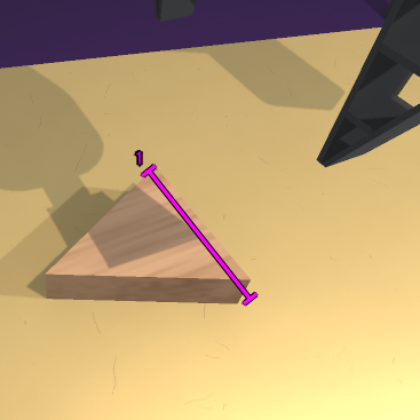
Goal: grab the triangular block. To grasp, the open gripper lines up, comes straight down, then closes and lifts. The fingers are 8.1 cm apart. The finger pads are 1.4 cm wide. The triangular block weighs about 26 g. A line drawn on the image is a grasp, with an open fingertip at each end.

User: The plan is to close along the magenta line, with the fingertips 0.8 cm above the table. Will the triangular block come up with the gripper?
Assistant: Yes
